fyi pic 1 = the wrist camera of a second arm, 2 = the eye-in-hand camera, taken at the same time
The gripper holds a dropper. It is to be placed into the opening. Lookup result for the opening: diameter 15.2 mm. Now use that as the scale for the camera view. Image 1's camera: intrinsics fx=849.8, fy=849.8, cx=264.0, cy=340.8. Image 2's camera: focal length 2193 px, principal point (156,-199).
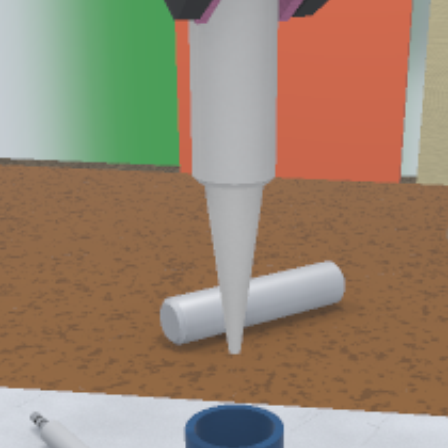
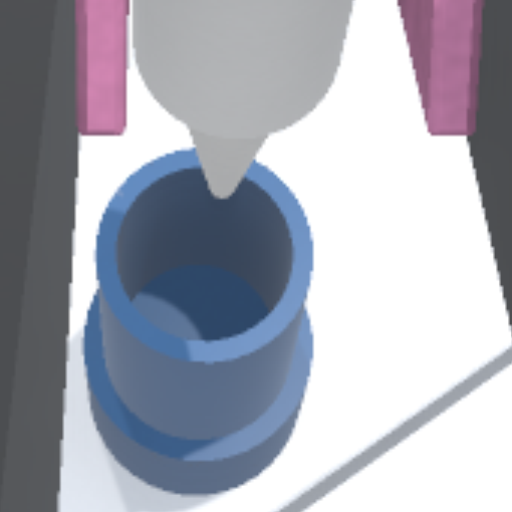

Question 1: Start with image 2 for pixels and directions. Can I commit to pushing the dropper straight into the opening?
Yes. It's lined up and straight, so guide it straight in.
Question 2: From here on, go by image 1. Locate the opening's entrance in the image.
(234,427)
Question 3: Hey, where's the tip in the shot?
(234,351)
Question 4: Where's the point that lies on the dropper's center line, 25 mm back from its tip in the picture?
(234,218)
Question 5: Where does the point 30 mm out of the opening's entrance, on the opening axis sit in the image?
(233,275)
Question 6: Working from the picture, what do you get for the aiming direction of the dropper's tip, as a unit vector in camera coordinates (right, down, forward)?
[-0.01, 0.92, 0.39]
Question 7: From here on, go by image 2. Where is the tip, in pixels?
(222,185)
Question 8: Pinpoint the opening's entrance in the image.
(204,252)
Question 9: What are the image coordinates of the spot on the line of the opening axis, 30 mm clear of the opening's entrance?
(212,139)
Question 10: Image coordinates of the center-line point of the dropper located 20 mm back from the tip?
(231,101)
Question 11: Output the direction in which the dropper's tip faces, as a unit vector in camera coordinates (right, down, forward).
[0.00, 0.46, 0.89]
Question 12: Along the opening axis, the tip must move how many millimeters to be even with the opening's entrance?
15 mm
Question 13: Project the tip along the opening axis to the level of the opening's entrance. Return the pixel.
(217,237)
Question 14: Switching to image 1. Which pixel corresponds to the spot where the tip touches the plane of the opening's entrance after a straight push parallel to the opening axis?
(235,422)
